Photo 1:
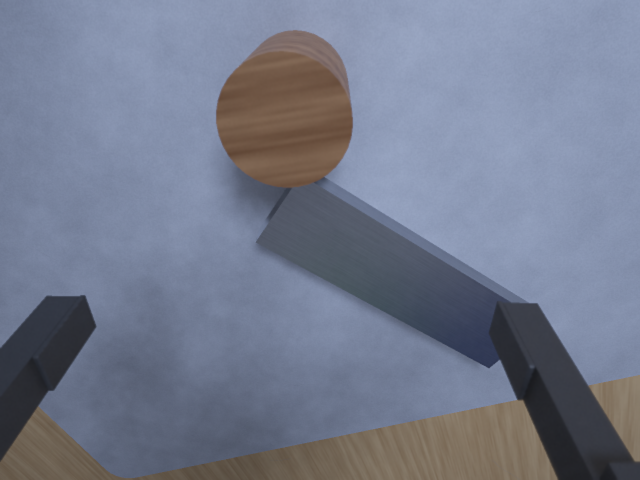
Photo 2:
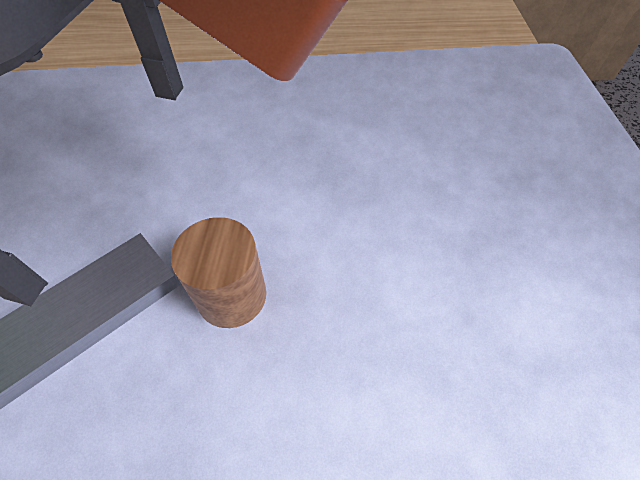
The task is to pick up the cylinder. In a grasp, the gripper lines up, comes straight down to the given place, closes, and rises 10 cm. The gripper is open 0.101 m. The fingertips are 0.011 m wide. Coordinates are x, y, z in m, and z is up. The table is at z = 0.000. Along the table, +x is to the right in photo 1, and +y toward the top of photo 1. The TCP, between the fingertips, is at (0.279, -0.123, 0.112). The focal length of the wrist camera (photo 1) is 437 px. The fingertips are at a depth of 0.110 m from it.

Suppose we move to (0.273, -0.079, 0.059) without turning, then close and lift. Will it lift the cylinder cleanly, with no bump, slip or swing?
No.

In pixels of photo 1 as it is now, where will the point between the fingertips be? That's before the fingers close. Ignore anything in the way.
(280, 84)

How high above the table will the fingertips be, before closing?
0.059 m

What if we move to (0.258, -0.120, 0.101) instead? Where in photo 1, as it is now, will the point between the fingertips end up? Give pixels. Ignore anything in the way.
(216, 276)

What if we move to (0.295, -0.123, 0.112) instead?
(355, 315)
